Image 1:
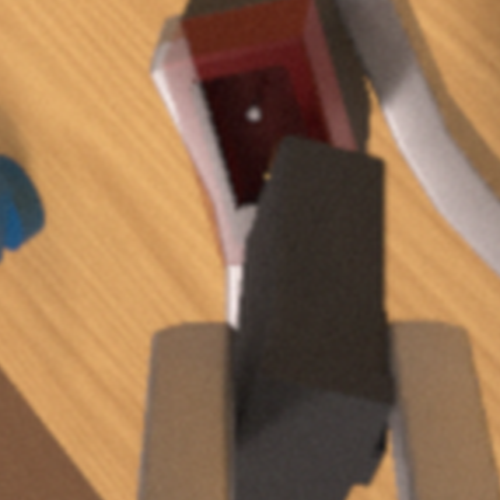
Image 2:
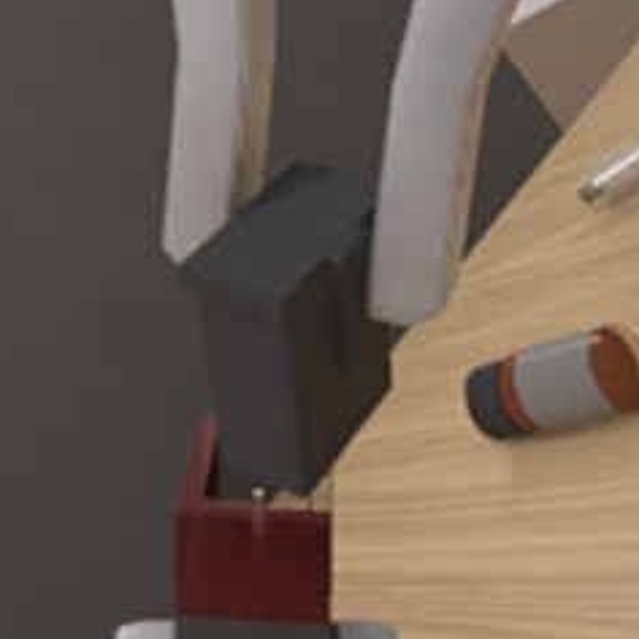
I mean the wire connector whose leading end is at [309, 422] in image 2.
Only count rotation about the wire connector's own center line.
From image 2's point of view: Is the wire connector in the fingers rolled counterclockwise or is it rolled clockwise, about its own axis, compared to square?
clockwise
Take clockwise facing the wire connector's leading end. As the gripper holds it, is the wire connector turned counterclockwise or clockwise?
counterclockwise
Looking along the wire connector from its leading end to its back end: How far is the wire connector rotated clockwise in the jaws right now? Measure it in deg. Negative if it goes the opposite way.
-14
